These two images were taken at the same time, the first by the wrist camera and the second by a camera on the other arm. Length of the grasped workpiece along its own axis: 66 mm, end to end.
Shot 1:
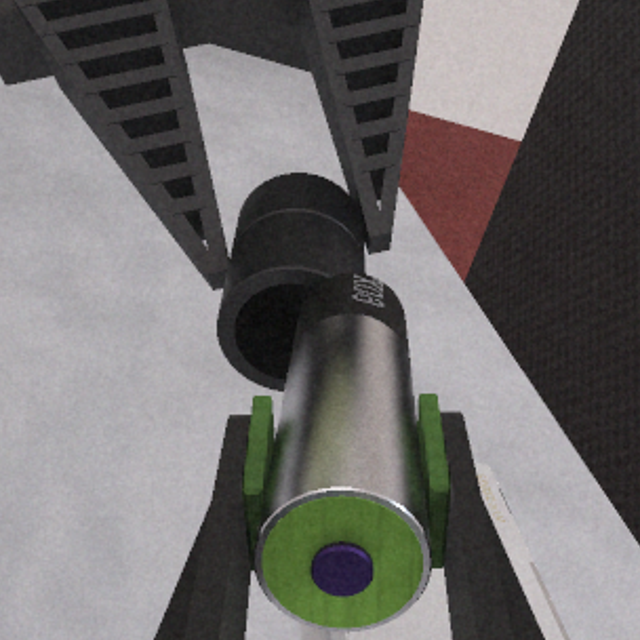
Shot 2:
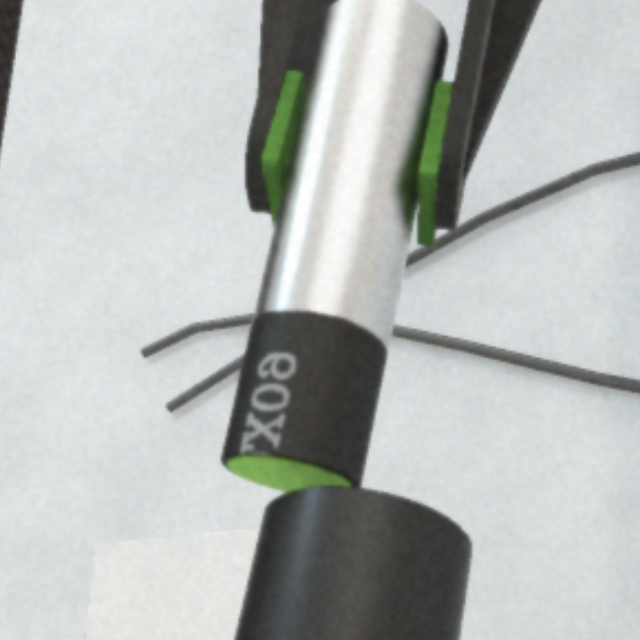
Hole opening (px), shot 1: (292, 333)
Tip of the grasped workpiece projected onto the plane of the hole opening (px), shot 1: (351, 310)
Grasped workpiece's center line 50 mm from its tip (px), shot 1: (345, 484)
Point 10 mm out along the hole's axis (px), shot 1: (290, 367)
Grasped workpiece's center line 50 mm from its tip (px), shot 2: (364, 132)
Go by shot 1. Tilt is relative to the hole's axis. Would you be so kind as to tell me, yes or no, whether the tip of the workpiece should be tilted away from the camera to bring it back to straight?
No
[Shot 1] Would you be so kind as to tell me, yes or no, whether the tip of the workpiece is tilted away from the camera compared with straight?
Yes
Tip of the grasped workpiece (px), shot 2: (289, 478)
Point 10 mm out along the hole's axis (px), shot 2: (380, 463)
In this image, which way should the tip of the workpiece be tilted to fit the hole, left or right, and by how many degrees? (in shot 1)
Left, 2.1 degrees
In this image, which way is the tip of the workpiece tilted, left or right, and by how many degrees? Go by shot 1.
Right, 2.1 degrees
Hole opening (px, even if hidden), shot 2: (367, 532)
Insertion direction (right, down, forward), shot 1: [-0.01, -0.58, 0.81]
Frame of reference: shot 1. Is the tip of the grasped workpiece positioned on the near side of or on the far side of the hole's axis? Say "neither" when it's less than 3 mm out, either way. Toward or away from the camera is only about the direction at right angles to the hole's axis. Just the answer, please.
Near side
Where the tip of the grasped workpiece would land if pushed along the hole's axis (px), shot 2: (283, 505)
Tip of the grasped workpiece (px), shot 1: (352, 323)
